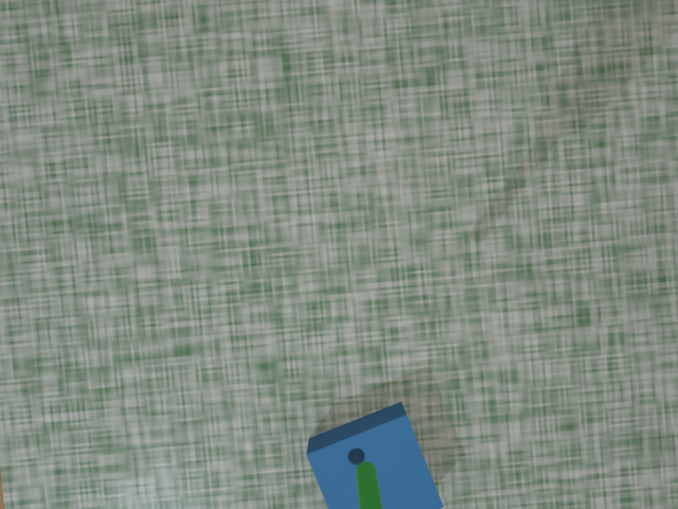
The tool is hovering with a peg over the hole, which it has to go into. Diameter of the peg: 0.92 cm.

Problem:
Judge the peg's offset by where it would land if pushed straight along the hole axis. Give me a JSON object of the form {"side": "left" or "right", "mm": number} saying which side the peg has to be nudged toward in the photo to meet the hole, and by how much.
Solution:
{"side": "left", "mm": 4.0}

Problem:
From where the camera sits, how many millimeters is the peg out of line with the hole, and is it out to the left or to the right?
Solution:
4.0 mm, to the right

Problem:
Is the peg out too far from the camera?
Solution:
No

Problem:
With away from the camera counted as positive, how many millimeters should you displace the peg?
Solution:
27.0 mm

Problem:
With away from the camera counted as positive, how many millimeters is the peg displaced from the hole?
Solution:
-27.0 mm
